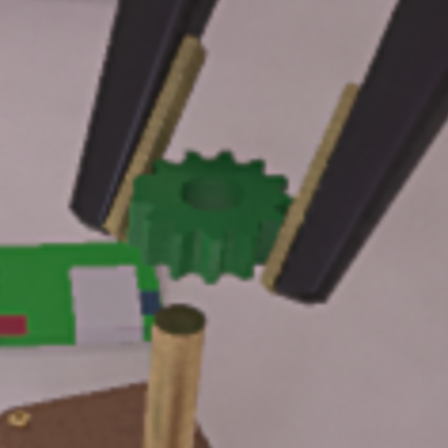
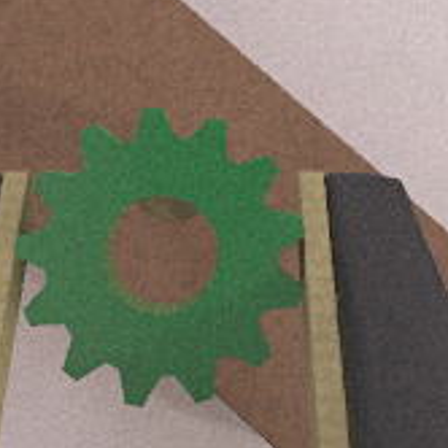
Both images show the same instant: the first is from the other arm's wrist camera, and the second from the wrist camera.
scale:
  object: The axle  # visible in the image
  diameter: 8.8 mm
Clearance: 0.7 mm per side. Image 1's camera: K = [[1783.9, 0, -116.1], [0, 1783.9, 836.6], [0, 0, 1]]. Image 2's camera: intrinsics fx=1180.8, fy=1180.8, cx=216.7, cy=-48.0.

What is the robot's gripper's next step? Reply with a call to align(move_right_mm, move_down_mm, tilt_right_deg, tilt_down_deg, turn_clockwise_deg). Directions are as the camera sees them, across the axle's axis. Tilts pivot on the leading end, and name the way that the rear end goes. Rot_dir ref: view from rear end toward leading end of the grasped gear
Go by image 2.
align(0.3, -6.3, 0, -1, 0)
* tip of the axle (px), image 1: (180, 320)
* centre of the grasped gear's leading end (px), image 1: (207, 238)
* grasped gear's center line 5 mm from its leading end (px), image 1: (210, 210)
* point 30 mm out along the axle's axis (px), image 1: (196, 154)
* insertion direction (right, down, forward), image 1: [0.05, 0.61, 0.79]
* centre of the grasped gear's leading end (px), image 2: (164, 247)
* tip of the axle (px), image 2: (172, 180)
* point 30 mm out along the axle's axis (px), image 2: (160, 181)
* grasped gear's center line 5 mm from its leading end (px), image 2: (162, 251)
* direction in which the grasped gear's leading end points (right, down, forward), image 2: [0.00, 0.17, 0.98]
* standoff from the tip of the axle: 12.0 mm
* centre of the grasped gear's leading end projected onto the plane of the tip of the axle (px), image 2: (169, 241)
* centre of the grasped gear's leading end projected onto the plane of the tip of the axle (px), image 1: (200, 300)

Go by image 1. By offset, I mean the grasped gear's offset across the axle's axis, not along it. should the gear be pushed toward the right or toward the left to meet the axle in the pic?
toward the left
